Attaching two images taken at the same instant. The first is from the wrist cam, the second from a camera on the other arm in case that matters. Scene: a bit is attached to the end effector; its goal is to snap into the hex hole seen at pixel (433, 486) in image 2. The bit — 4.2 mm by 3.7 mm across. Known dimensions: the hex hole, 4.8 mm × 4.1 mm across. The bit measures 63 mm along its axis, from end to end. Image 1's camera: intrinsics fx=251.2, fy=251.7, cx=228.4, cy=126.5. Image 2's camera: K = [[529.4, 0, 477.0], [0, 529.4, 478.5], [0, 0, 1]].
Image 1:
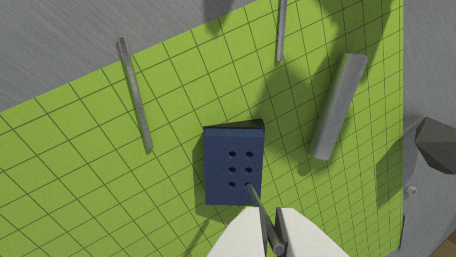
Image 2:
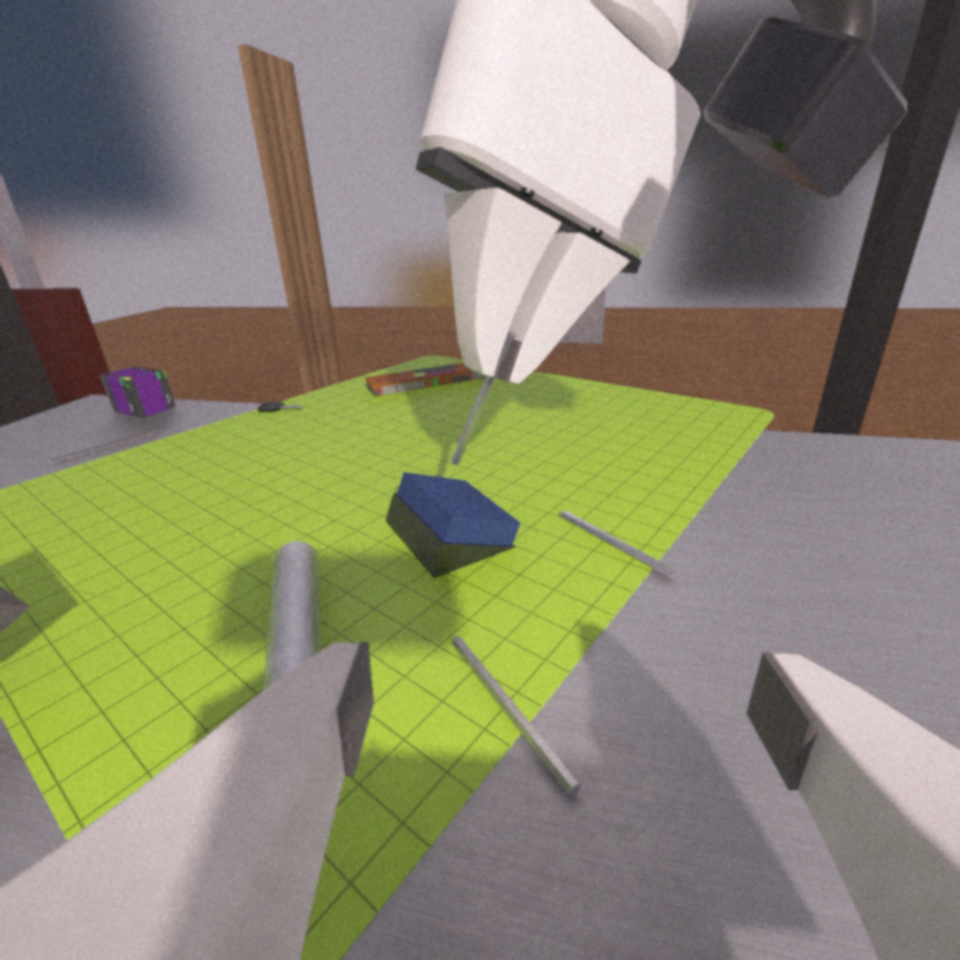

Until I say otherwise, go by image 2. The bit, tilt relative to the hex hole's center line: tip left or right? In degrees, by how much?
4.6° left

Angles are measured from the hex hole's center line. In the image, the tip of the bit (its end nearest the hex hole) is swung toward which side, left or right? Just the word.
left

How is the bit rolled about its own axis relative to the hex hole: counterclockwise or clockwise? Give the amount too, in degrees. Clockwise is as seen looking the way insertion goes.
Hard to tell from this view: somewhere between 23.0° clockwise and 16.0° counterclockwise. I'd look again from closer, or from another side.

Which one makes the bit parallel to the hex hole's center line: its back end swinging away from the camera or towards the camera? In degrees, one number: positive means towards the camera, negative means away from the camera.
-18.2

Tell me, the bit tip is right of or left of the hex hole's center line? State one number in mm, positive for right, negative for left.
6.1

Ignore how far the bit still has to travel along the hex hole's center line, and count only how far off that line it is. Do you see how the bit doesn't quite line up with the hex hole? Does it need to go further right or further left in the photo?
It needs to go further left.

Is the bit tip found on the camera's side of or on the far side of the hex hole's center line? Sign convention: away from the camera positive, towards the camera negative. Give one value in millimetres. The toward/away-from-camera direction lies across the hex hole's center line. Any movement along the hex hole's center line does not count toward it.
-8.7

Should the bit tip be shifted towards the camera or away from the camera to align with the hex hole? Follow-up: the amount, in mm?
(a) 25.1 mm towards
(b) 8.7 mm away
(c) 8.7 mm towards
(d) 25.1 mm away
b
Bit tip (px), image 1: (248, 186)
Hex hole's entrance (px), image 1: (247, 185)
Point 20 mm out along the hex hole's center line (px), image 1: (249, 206)
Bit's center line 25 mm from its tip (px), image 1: (257, 203)
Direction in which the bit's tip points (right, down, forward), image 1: [-0.07, -0.08, 0.99]
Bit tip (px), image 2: (454, 463)
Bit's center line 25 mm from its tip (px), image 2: (475, 416)
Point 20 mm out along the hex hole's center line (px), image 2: (446, 446)
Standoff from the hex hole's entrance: 15.7 mm
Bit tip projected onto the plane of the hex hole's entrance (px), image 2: (444, 495)
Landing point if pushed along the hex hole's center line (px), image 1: (247, 171)

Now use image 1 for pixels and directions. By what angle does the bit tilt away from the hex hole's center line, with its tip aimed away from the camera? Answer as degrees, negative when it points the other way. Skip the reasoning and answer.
17.2
